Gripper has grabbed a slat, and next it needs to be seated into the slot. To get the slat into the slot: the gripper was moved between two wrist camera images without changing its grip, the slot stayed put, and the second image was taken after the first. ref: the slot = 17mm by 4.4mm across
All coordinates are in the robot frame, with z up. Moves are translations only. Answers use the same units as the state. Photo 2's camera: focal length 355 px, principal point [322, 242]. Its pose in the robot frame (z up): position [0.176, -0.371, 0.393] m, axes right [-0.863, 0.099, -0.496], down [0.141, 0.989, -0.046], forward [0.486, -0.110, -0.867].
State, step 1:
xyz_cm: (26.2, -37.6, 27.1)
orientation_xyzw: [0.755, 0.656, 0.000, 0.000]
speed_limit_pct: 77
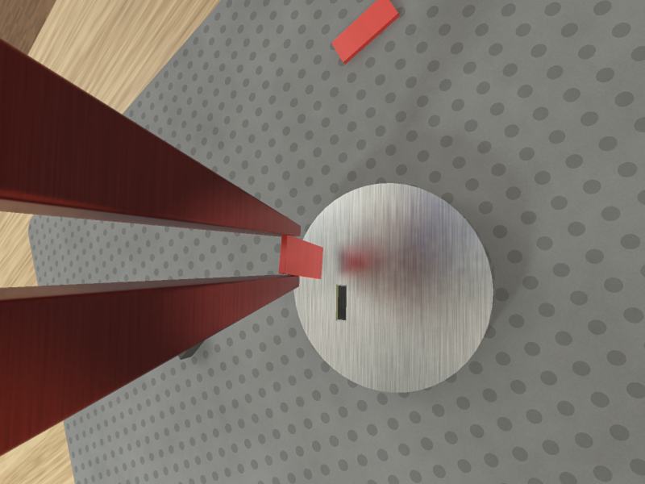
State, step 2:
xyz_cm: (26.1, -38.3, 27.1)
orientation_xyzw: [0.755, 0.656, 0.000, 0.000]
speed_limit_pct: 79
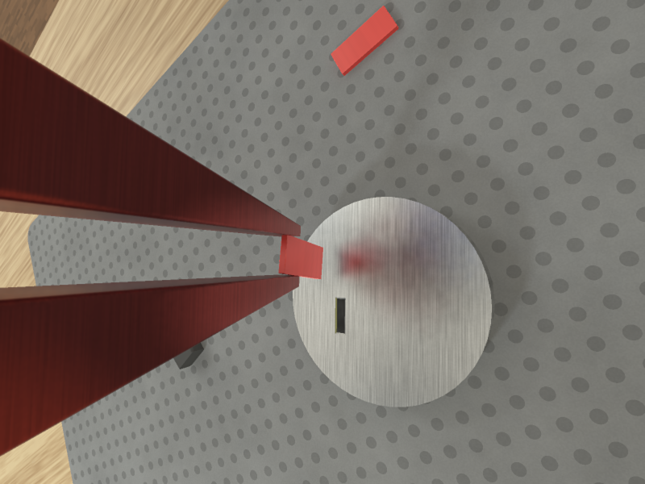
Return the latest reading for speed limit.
79%
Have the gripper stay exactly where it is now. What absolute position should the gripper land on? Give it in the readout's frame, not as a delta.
(26.1, -38.3, 27.1)
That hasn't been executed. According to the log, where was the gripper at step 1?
(26.2, -37.6, 27.1)
